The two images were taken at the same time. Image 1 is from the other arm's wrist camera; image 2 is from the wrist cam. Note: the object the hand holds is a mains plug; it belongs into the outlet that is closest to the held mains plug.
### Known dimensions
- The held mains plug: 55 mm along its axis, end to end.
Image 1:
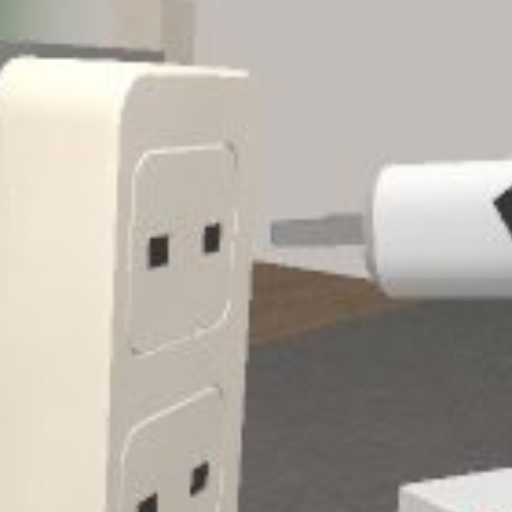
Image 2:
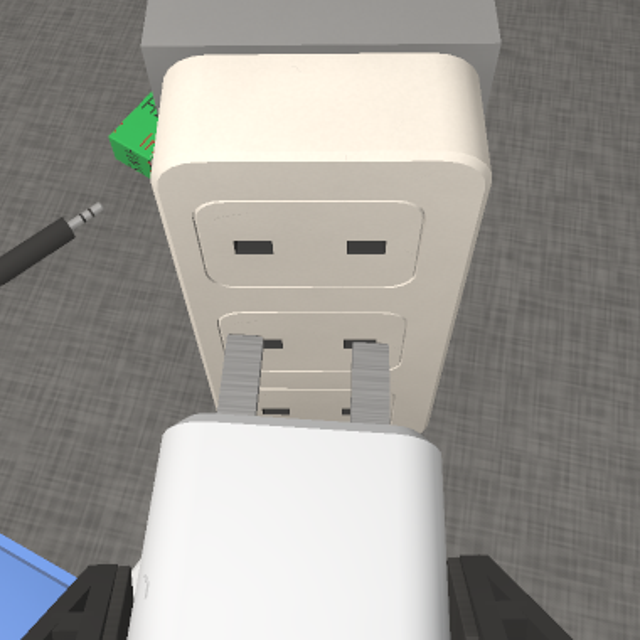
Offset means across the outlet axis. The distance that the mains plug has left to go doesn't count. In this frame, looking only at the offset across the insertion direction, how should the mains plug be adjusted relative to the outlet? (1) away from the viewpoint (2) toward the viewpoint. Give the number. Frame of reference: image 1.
1

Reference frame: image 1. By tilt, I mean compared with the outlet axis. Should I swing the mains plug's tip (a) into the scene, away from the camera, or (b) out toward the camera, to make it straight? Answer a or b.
b

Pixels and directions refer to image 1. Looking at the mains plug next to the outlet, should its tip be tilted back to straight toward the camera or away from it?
Its tip should be tilted back toward the camera.

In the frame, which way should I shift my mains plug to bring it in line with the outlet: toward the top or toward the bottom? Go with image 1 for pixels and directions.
bottom

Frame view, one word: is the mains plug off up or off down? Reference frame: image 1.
up

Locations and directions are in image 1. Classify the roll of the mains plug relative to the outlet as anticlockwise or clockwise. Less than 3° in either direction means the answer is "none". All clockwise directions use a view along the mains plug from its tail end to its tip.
none

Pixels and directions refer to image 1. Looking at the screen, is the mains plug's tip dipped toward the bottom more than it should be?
Yes

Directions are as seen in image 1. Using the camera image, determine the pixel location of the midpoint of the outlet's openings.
(186, 245)

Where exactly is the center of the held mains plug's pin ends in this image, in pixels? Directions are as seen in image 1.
(304, 229)

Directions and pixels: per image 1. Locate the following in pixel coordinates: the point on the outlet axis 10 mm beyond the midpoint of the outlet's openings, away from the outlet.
(238, 251)

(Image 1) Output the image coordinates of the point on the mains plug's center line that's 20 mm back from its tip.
(415, 226)

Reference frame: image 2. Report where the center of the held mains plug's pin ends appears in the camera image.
(307, 343)

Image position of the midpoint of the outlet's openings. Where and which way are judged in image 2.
(309, 247)

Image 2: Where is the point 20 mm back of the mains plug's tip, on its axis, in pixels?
(301, 452)

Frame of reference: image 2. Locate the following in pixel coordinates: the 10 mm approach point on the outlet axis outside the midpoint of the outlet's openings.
(309, 294)

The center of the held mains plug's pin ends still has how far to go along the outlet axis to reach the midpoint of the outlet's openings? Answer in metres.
0.0219 m

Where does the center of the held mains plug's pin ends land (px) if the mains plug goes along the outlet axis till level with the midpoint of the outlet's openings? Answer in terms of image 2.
(308, 234)

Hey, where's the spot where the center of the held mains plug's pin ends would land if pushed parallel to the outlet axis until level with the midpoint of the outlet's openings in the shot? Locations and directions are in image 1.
(187, 216)

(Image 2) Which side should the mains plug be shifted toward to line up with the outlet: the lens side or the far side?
the far side

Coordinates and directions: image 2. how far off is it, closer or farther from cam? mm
closer, 5.1 mm
